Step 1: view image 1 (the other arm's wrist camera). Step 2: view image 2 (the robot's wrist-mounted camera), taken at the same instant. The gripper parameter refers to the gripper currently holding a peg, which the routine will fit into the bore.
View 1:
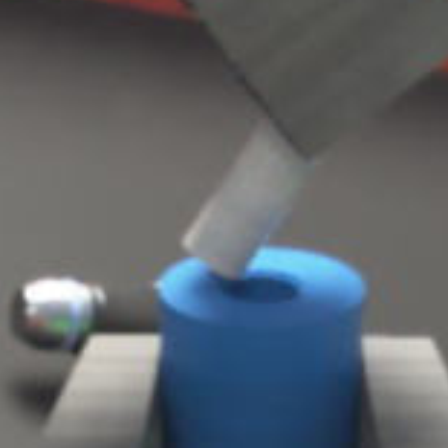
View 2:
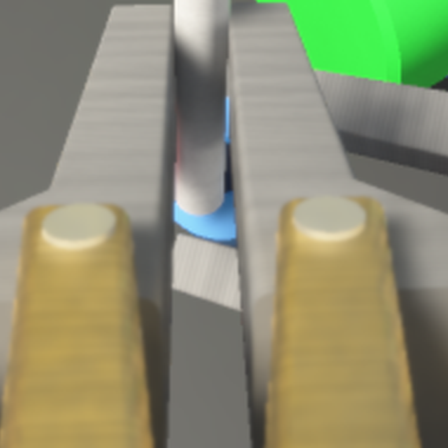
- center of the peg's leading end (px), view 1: (212, 258)
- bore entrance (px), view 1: (262, 285)
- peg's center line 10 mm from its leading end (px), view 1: (278, 159)
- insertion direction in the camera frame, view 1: [-0.01, 0.94, 0.33]
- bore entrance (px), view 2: (222, 166)
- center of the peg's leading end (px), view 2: (199, 195)
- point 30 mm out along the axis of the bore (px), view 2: (197, 122)
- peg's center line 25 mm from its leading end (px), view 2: (201, 42)
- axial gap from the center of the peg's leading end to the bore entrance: 1.7 mm
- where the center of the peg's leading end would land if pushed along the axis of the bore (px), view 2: (201, 197)
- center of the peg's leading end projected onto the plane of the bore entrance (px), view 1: (212, 277)
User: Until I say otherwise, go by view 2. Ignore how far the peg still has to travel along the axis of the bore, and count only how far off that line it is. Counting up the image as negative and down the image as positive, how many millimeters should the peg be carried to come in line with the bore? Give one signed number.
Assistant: -3.5 mm
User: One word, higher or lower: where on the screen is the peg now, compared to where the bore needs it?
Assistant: lower
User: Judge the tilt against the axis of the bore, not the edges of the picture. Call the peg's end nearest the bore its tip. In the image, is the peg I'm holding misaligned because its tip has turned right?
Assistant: No
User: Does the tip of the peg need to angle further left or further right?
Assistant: Further right
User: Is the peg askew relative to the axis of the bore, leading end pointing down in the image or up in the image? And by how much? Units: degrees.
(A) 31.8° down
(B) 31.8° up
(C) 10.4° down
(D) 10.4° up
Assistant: A
